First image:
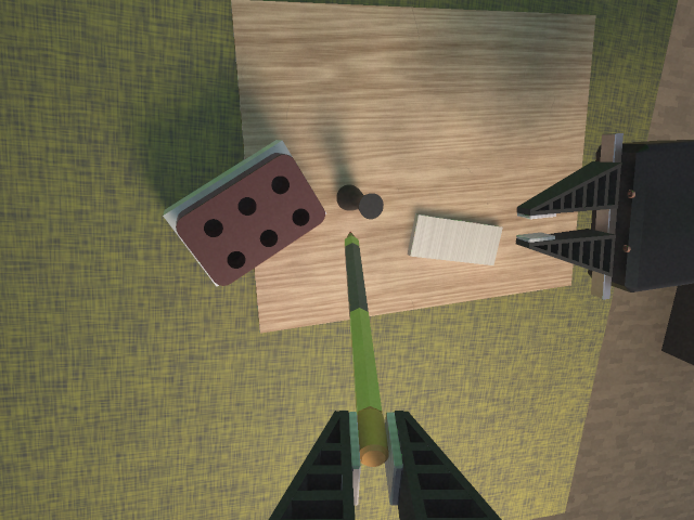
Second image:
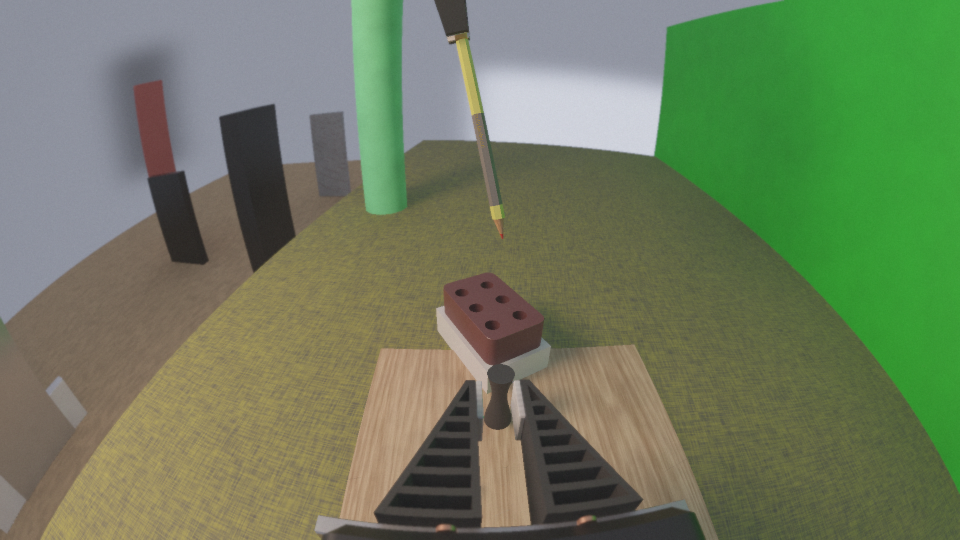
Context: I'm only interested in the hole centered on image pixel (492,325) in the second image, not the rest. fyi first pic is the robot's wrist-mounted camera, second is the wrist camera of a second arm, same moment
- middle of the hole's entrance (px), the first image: (300, 217)
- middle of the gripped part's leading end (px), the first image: (350, 232)
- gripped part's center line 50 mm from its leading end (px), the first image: (355, 278)
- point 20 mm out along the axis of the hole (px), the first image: (307, 222)
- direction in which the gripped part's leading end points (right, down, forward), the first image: [-0.04, -0.45, 0.89]
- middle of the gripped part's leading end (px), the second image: (502, 238)
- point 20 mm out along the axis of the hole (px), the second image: (493, 303)
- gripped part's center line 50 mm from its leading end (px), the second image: (487, 160)
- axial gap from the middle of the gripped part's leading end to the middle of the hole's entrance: 0.0767 m
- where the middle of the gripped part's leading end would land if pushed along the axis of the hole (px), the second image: (497, 332)
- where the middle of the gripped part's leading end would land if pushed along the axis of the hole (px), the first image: (314, 210)
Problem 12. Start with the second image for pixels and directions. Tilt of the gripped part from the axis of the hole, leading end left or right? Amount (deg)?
right, 13°
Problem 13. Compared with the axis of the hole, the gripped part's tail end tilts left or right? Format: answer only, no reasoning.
left
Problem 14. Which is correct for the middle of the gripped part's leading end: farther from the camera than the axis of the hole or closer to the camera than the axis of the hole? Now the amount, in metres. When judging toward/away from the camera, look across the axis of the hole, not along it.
closer, 0.0091 m
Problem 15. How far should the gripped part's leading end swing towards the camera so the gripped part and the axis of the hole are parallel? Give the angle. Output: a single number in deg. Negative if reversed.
-15
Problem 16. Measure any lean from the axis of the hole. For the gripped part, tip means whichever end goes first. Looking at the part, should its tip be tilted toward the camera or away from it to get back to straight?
away
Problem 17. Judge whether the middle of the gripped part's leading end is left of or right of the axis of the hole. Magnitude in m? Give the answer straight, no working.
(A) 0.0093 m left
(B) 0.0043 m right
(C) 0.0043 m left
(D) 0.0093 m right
B
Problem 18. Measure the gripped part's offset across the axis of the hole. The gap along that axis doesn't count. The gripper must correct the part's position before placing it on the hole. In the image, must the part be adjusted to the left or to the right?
To the left
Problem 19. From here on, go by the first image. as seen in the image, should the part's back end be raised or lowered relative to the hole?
it should be raised.
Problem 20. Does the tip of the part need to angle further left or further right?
Further left
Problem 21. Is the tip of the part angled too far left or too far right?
Too far right
